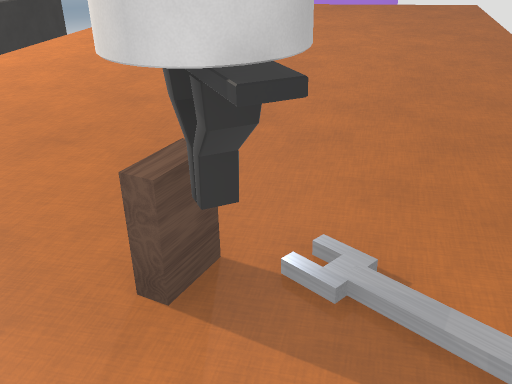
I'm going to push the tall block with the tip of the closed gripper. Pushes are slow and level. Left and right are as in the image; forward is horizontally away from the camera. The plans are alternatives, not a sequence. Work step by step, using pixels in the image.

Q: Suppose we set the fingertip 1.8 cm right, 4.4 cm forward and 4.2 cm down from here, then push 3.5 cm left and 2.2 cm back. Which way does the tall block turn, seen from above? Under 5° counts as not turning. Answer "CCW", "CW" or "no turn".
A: Center of mass: (175, 219)
Path: (261, 232) to (189, 257)
The line of the push goes through the center of mass.
The fingertip meets that side 38° from head-on, so it slides along it, and the force ends up right of the center of mass.
That turns it counterclockwise.
Answer: CCW

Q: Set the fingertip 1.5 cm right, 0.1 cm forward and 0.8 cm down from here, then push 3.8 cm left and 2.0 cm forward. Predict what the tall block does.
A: Center of mass: (175, 219)
Path: (252, 214) to (168, 193)
The push is 4.2 cm up, and the edge of the base is 0.9 cm past the center of mass.
Tipping takes table friction over about 0.2, and most tables have more.
Answer: It starts to tip over.

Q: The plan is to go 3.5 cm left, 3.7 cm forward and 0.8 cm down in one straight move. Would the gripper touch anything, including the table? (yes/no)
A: Path of the gripper's tip: (215, 199) to (147, 180)
Height above the table: 5.0 cm to 4.2 cm
After 0.9 cm, a finger hits the tall block at (177, 165).
Answer: yes
